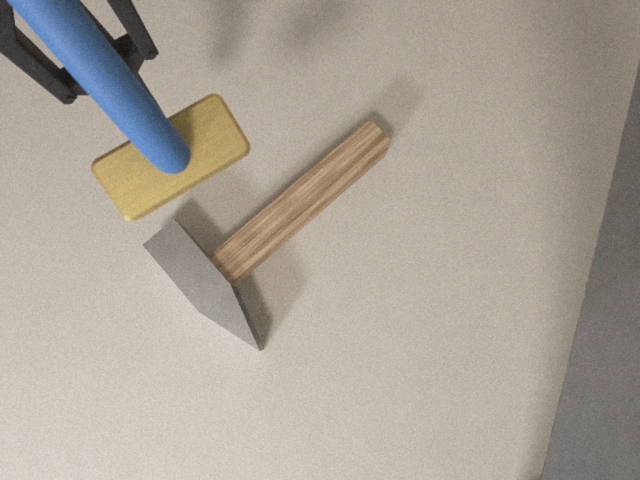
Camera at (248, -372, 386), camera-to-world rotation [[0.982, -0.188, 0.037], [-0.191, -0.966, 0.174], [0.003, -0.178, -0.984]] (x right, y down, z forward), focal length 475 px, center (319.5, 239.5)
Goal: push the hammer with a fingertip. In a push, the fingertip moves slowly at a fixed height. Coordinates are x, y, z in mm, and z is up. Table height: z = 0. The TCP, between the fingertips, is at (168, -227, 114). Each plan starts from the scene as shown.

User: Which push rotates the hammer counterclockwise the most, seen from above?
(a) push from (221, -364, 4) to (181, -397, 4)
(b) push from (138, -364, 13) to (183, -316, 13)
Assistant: (b)

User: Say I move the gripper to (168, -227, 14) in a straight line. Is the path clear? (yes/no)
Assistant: yes

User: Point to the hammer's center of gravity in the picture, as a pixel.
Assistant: (211, 273)

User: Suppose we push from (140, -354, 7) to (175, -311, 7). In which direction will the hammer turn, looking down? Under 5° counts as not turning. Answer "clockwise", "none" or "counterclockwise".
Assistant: none

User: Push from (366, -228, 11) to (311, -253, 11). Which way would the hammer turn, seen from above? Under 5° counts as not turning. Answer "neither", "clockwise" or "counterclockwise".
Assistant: neither

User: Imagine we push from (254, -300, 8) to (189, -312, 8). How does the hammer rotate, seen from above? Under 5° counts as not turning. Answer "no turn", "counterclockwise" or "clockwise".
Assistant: counterclockwise

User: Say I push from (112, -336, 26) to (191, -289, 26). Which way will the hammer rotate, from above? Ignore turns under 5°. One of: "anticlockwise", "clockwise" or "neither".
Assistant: clockwise

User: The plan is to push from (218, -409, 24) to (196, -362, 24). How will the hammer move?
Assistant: It slides along with almost no turn.

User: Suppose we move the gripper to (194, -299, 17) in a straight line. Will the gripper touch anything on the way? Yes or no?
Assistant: Yes
